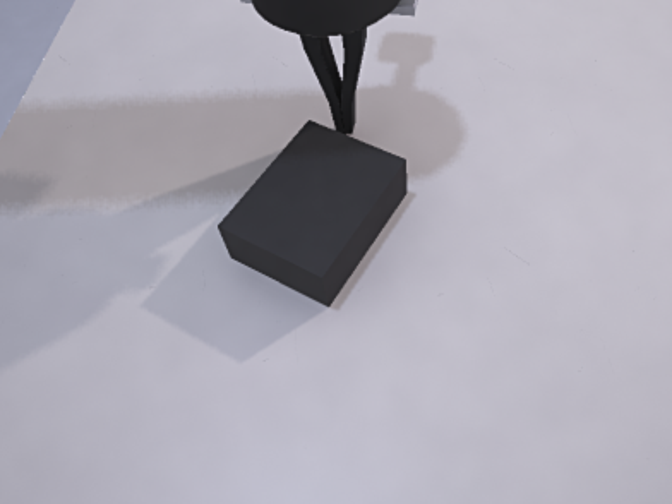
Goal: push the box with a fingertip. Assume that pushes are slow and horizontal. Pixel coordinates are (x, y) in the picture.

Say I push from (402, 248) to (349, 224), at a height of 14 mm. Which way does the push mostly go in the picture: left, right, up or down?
left

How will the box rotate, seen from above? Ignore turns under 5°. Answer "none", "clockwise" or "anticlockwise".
none
